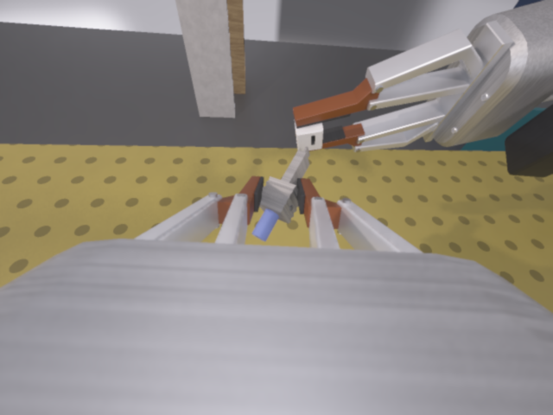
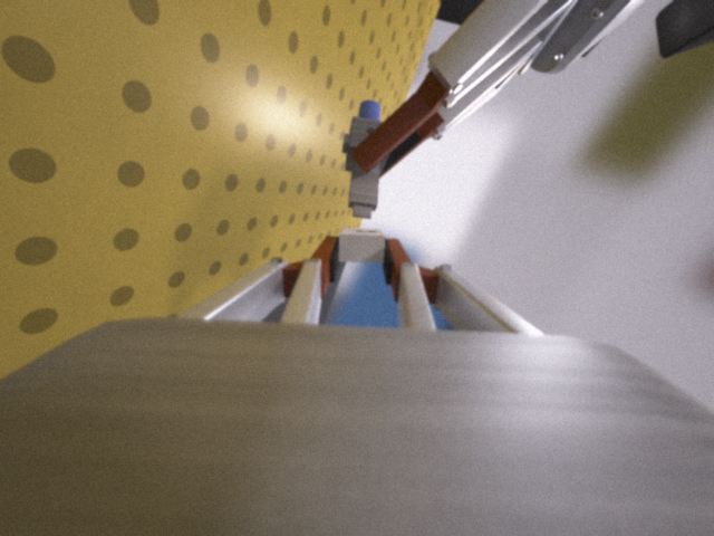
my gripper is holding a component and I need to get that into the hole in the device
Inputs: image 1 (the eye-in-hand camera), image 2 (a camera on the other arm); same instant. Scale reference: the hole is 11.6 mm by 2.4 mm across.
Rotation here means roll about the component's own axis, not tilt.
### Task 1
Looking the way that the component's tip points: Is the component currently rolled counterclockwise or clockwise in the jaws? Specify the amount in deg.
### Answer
counterclockwise, 19°

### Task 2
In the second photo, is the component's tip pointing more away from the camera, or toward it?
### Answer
toward

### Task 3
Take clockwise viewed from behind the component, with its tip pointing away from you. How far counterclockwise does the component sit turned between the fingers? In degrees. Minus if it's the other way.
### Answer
19

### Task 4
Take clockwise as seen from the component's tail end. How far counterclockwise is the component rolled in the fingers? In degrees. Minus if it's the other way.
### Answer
19

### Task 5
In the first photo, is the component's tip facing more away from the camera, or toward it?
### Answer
away
